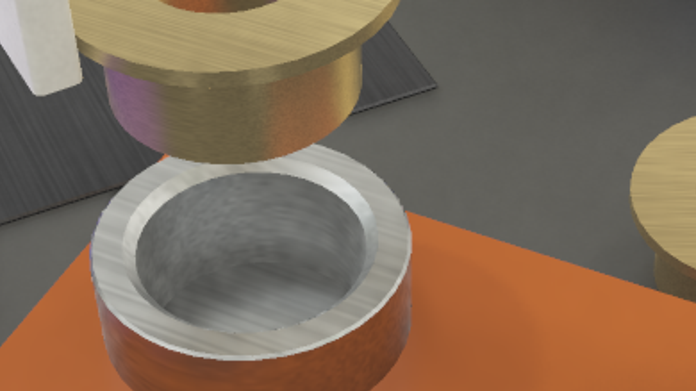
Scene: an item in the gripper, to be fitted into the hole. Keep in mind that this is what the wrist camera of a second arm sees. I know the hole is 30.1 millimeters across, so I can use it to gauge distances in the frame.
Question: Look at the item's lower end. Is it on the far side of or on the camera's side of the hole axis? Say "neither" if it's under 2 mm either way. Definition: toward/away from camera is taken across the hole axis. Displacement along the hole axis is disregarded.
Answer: camera's side
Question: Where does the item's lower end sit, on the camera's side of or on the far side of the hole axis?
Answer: camera's side
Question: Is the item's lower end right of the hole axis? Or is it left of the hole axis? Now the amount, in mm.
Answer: right, 0.1 mm
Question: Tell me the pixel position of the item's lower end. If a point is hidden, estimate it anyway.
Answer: (235, 80)
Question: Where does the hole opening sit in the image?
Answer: (250, 240)
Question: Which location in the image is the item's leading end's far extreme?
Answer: (227, 4)
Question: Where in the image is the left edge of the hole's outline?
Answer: (133, 251)
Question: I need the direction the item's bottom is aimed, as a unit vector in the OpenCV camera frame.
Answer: [0.02, 0.63, 0.77]
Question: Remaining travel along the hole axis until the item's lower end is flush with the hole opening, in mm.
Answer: 27.3 mm
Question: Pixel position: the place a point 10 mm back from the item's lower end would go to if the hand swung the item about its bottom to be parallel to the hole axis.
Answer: (228, 8)
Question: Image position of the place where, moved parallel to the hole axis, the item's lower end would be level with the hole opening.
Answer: (251, 253)
